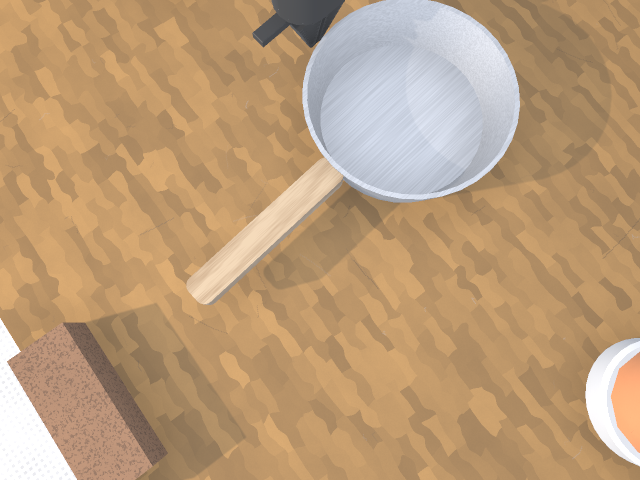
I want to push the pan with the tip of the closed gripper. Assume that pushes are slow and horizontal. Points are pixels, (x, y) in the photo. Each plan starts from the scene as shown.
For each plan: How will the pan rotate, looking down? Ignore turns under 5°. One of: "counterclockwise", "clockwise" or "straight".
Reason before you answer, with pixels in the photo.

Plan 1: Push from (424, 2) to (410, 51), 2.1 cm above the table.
Center of mass: (395, 120)
Looking along the push, its line passes 0.3 cm right of the center of mass.
That leaves almost no lever to turn it.
Answer: straight

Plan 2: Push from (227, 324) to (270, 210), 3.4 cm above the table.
Center of mass: (395, 120)
Looking along the push, its line passes 6.4 cm left of the center of mass.
Pushing on the left turns it clockwise.
Answer: clockwise

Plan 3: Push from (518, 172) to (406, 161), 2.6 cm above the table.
Center of mass: (395, 120)
Looking along the push, its line passes 3.7 cm left of the center of mass.
Pushing on the left turns it clockwise.
Answer: clockwise
